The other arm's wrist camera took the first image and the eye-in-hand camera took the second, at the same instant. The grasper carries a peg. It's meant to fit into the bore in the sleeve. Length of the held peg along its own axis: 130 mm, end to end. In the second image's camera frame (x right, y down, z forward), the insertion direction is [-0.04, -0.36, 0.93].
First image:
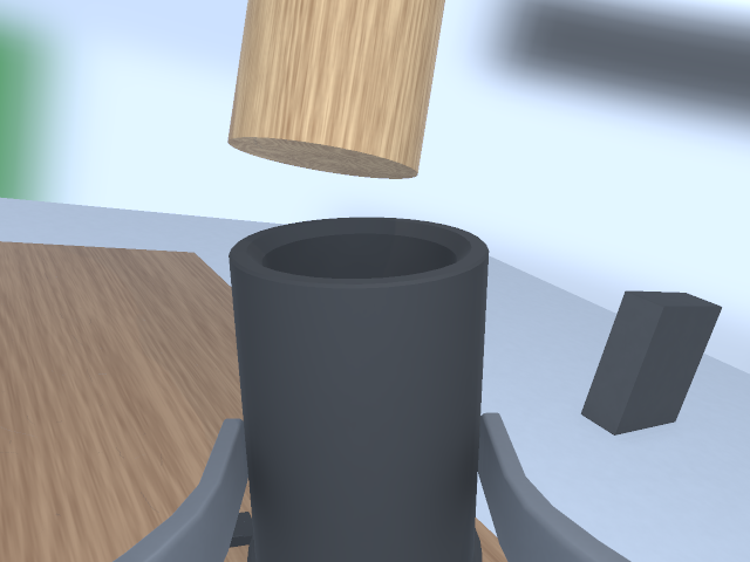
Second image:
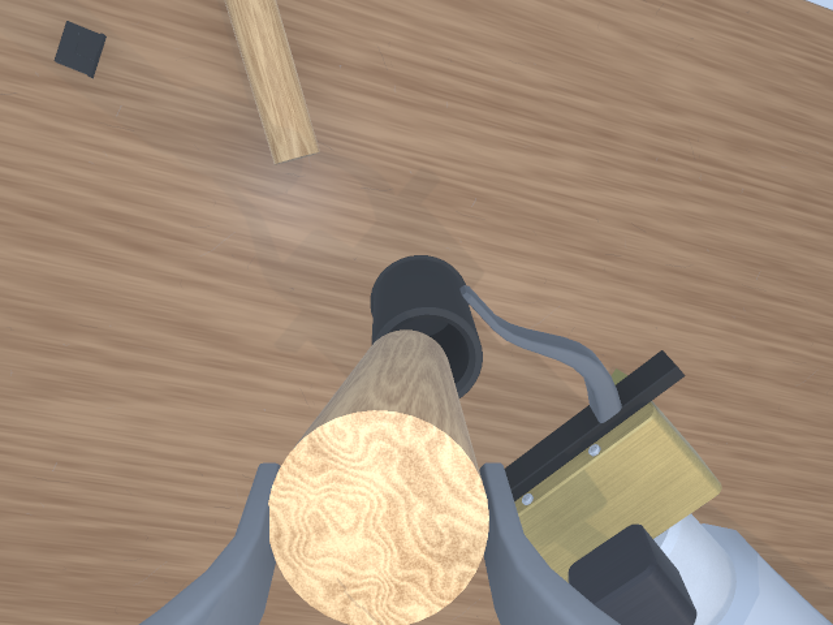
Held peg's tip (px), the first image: [324, 160]
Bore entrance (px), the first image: [359, 244]
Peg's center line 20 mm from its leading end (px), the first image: [344, 26]
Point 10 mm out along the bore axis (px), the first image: [358, 176]
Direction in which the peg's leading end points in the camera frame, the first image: [-0.15, 0.99, 0.05]
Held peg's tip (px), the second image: [405, 374]
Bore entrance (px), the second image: [427, 360]
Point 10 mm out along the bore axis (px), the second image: [428, 373]
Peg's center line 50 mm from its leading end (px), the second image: [400, 403]
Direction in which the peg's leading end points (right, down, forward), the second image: [0.01, -0.05, 1.00]
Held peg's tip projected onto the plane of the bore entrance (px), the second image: [405, 358]
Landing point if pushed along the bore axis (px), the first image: [326, 235]
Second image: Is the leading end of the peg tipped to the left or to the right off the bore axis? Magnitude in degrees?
Right, 1°
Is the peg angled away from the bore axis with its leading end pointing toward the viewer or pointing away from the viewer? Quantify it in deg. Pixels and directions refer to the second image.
Away, 18°
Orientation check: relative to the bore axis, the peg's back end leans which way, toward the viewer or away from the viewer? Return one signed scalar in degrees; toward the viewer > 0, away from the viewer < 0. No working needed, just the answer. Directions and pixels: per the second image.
18
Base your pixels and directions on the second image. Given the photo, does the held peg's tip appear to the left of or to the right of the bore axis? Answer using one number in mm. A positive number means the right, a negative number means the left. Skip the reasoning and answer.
-7.3
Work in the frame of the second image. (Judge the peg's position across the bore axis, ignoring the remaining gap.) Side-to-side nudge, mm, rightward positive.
7.3 mm
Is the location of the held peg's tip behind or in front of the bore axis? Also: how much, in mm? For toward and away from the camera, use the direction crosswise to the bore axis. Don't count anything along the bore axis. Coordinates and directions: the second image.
In front, 1.2 mm
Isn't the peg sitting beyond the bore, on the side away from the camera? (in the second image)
No
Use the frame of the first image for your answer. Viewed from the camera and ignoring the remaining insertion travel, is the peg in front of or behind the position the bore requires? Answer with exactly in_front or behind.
behind
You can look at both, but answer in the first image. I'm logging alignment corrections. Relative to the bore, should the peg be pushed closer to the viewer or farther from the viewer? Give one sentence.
It should be pushed closer to the viewer.
